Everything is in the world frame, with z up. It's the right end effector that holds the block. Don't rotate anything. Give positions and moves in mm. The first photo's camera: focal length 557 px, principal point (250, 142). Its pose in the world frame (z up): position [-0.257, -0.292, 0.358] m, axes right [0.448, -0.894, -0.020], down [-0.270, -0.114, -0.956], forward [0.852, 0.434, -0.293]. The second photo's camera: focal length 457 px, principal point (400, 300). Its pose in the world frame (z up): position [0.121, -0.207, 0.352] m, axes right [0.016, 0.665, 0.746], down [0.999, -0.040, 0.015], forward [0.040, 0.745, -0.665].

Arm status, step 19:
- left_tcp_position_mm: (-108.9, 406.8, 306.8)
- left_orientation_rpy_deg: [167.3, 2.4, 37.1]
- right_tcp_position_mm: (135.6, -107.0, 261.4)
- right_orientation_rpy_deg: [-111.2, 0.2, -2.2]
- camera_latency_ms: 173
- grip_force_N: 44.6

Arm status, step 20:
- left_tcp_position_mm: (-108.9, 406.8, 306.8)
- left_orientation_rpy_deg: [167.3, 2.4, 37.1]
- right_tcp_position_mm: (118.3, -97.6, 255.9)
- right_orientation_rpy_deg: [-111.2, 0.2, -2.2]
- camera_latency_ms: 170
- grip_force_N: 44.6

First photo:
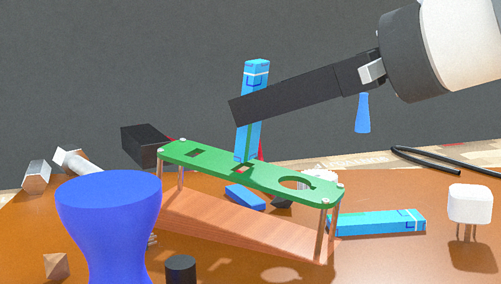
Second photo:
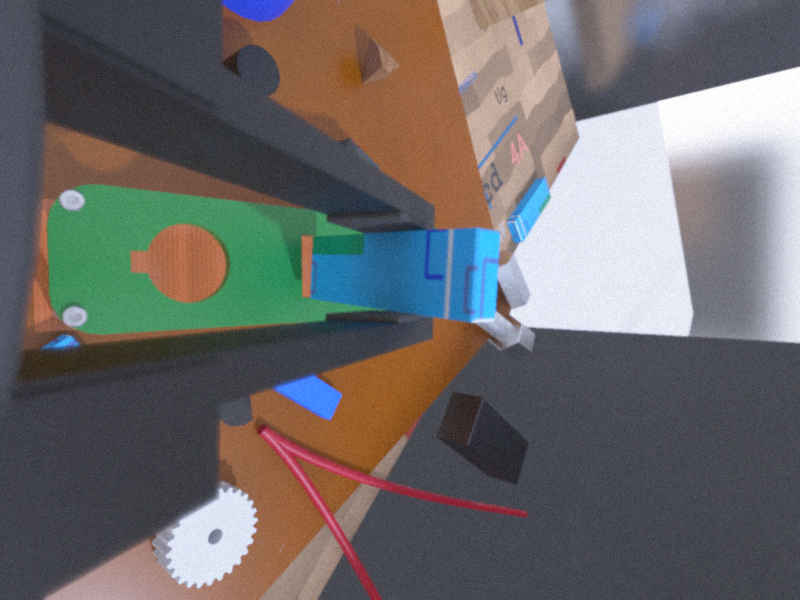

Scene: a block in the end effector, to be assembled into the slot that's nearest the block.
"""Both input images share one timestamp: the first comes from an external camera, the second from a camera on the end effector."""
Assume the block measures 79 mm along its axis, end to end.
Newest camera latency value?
170 ms
